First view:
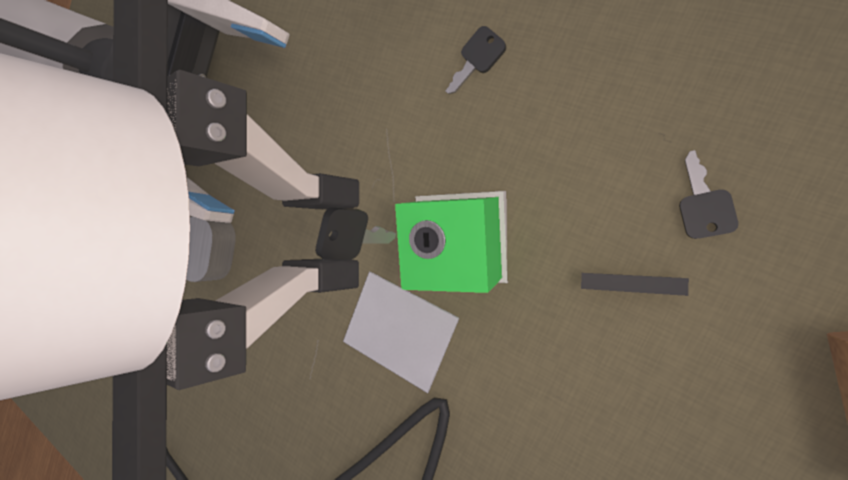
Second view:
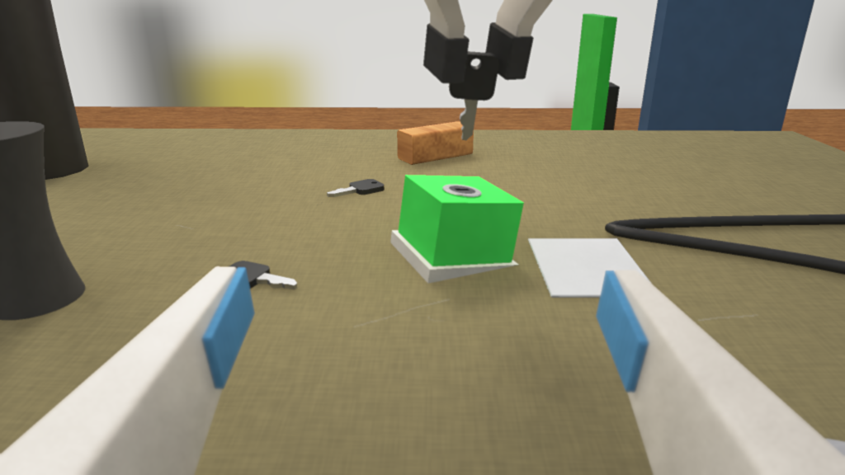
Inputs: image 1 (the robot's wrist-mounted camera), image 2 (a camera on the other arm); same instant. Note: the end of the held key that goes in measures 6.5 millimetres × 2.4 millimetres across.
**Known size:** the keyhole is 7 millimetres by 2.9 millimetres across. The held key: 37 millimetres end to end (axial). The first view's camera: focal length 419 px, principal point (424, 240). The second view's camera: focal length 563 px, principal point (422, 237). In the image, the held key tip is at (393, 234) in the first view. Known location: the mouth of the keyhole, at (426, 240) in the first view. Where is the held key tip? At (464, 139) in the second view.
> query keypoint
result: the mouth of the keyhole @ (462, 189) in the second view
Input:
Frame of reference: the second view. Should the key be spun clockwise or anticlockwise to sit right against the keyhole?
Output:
anticlockwise
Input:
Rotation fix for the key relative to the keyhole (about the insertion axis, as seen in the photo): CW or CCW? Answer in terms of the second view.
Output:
CCW
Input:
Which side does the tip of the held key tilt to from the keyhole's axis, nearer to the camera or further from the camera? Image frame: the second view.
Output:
Further
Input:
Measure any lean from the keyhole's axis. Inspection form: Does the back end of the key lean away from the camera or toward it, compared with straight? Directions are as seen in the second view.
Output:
The back end leans 16° toward the camera.
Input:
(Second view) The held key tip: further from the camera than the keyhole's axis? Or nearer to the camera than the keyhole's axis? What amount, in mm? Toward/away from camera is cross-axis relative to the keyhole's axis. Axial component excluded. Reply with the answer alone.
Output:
Nearer, 6 mm
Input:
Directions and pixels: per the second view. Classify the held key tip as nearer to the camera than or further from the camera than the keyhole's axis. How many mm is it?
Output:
Nearer, 6 mm
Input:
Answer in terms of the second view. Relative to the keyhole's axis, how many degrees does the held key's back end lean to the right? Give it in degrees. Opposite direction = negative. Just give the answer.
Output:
0
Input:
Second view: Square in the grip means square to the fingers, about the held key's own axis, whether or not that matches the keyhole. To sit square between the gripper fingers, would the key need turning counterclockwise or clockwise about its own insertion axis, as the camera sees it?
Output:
Counterclockwise
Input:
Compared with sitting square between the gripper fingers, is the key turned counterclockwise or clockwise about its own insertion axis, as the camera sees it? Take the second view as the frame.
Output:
Clockwise
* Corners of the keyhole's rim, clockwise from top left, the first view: (422, 232), (428, 232), (429, 247), (423, 247)
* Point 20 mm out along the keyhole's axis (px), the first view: (408, 246)
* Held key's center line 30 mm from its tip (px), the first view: (338, 233)
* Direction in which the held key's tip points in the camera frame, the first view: [0.59, 0.00, 0.81]
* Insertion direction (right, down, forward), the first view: [0.38, -0.14, 0.91]
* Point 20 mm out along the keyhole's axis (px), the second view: (469, 146)
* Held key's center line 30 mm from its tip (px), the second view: (474, 71)
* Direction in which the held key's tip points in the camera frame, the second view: [-0.09, 0.81, 0.58]
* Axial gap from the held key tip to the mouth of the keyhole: 24 mm
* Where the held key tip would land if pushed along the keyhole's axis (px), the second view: (455, 192)
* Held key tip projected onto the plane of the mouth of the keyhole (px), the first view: (417, 228)
